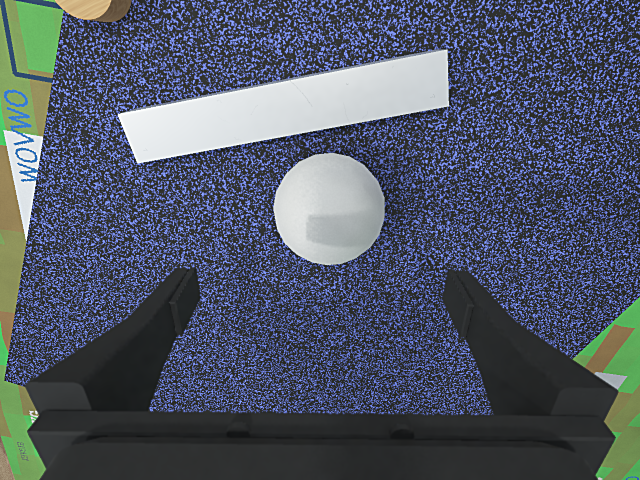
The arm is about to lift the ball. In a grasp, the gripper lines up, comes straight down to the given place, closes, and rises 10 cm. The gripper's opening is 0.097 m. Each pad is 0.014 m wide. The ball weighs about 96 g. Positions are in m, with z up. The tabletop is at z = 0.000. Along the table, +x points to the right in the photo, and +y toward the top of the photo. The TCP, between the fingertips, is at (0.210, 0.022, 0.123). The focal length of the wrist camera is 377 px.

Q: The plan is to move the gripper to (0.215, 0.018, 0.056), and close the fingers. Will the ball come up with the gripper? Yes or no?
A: No

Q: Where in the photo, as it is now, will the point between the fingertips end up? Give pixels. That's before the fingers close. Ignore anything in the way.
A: (331, 223)

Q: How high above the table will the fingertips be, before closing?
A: 0.056 m

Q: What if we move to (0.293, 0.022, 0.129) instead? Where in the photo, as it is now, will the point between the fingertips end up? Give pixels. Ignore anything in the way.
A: (540, 293)

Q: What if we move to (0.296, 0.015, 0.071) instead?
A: (484, 239)
